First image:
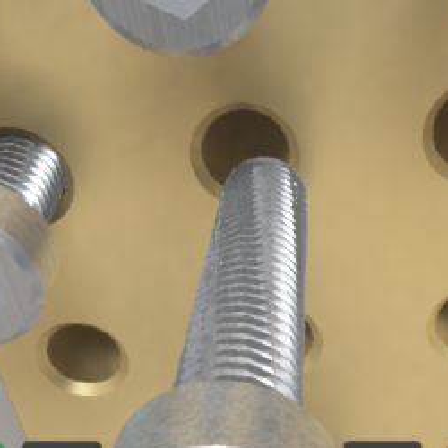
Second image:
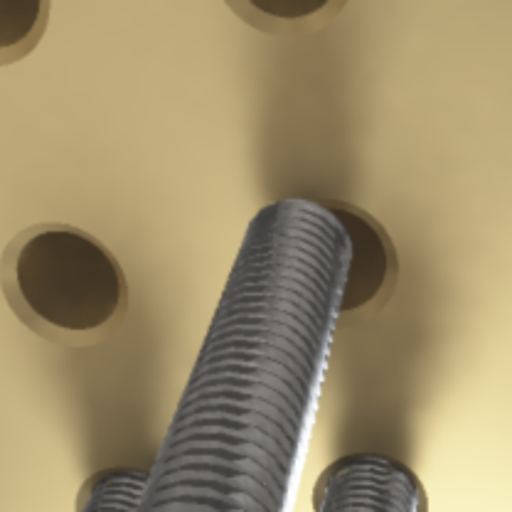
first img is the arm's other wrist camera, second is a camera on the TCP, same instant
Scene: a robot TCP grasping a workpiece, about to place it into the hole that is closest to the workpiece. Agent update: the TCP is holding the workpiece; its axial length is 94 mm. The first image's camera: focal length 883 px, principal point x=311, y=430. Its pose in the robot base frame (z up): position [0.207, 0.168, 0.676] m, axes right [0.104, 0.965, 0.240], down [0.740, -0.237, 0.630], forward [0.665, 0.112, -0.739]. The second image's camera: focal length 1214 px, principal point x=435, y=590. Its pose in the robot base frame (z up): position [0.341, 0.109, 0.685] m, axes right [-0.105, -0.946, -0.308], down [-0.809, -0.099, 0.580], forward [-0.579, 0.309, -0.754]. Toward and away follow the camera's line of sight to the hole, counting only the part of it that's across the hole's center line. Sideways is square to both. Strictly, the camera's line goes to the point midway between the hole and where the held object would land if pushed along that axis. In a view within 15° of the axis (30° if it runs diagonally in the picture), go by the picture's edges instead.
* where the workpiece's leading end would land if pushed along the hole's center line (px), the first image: x=266, y=182
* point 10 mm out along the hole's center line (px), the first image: x=241, y=182
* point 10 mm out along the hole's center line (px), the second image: x=322, y=291
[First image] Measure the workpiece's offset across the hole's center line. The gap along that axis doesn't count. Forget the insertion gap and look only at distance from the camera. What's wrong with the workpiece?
Too far from the camera.
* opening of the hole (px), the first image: x=244, y=157
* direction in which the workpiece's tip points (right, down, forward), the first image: [0.01, -0.58, 0.81]
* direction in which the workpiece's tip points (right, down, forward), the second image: [0.06, -0.67, 0.74]
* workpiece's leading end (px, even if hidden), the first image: x=265, y=197
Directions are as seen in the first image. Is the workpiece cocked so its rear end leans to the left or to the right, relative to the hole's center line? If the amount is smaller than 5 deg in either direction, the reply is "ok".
ok
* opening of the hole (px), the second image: x=332, y=265
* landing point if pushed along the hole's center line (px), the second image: x=305, y=232
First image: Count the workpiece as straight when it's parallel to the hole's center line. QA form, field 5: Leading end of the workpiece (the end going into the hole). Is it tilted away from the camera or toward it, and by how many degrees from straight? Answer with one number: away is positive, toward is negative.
6°
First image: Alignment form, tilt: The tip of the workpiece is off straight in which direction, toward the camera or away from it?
The tip is off straight by 6° away from the camera.
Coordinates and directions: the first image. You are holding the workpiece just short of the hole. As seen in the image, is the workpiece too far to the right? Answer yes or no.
Yes
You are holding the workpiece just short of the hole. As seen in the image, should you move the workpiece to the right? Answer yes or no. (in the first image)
No
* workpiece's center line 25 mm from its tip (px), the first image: x=257, y=255
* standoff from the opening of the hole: 6.0 mm
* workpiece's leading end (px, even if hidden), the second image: x=298, y=247
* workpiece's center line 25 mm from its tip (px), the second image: x=271, y=335
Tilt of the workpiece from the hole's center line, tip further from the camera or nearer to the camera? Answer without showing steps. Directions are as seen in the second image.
nearer
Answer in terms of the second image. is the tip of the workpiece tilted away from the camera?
no
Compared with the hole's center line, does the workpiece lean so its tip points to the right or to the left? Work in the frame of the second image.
left
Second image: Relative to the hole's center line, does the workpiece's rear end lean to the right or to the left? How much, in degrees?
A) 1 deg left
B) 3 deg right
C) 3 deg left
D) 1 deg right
B
